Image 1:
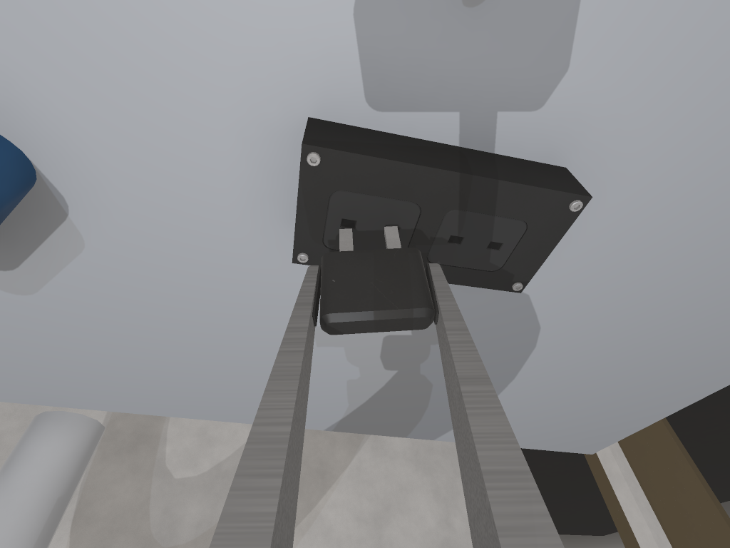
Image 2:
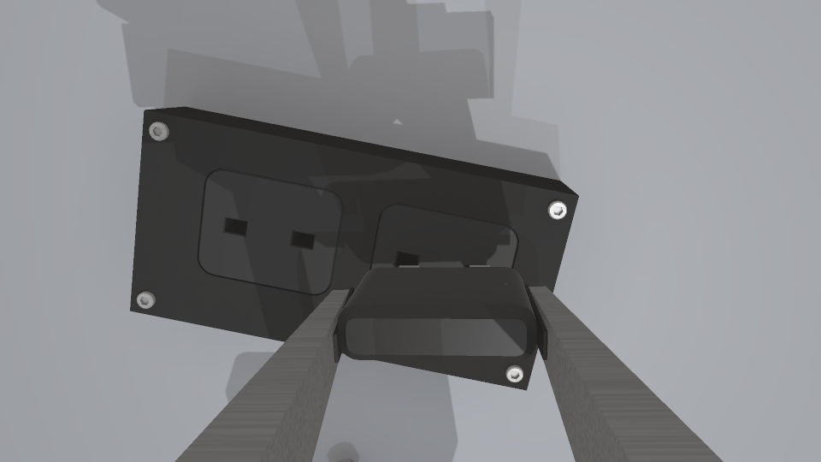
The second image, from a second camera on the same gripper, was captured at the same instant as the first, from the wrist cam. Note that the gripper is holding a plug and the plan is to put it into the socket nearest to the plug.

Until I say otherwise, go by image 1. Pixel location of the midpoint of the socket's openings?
(370, 227)
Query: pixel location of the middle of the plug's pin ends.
(368, 230)
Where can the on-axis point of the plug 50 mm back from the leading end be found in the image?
(376, 312)
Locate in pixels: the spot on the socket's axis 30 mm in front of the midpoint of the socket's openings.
(372, 268)
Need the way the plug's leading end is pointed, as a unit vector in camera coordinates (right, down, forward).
[-0.06, -0.74, 0.67]
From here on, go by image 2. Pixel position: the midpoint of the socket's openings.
(441, 267)
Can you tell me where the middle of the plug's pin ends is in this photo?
(444, 271)
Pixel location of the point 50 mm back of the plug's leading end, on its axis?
(436, 326)
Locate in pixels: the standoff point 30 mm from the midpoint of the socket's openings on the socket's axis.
(440, 302)
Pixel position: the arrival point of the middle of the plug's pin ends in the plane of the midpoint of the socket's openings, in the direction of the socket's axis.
(444, 268)
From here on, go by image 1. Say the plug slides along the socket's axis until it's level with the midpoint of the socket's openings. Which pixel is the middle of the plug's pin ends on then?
(368, 226)
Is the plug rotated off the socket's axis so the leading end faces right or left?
Left
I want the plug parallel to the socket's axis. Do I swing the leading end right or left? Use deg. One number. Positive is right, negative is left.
+2.0
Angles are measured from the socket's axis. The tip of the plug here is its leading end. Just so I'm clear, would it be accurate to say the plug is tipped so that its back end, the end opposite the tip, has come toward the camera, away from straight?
No
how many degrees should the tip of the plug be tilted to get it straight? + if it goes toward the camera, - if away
-3.4°
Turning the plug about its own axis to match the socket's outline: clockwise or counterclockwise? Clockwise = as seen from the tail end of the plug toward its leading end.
Clockwise
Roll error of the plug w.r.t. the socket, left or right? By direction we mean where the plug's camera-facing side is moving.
Left
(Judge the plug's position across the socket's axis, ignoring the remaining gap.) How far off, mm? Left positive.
1.1 mm
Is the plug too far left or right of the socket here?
left
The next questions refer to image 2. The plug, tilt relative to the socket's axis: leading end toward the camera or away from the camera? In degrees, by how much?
Away, 3.3°
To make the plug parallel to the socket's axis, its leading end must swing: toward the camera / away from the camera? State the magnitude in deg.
Toward, 3.3°
